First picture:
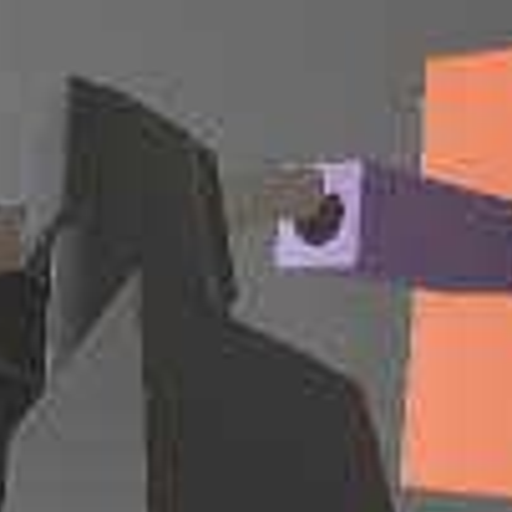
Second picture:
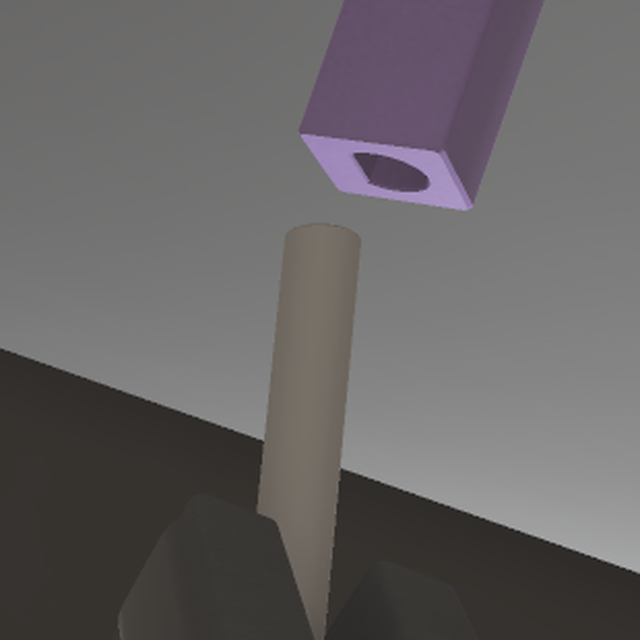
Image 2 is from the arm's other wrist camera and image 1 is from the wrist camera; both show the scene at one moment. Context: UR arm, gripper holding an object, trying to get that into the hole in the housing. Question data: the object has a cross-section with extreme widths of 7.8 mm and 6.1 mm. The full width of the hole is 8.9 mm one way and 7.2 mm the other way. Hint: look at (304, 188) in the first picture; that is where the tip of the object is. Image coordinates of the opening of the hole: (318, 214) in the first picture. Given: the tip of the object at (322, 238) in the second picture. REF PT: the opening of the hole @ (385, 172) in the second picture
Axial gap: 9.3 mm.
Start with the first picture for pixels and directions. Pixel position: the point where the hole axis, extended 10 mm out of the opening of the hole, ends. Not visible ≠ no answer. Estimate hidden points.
(274, 204)
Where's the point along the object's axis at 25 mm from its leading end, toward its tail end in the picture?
(179, 208)
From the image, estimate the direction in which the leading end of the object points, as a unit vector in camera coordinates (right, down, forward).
[0.72, -0.02, 0.69]
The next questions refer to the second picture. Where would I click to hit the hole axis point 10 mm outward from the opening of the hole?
(353, 264)
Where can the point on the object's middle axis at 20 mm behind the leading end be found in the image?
(303, 429)
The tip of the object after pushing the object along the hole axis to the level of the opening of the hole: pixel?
(352, 151)
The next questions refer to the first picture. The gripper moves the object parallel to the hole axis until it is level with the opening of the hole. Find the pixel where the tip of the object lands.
(344, 197)
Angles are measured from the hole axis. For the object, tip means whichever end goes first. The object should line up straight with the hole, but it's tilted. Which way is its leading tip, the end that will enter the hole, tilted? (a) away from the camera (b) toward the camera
a
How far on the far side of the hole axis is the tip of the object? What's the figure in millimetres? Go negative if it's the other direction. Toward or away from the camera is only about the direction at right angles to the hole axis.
-4
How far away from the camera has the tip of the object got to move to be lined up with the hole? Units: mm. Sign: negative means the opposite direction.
+4
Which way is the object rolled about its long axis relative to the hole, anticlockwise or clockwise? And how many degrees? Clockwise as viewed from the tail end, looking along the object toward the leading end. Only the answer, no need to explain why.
19 degrees anticlockwise
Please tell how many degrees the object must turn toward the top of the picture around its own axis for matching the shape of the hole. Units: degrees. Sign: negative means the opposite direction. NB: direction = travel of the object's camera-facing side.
-19
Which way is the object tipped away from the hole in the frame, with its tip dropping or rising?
rising
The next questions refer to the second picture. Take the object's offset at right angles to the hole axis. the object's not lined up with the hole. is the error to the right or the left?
to the left
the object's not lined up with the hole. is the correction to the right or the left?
to the right
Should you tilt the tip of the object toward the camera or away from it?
toward
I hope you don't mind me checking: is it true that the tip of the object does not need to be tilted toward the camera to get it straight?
No
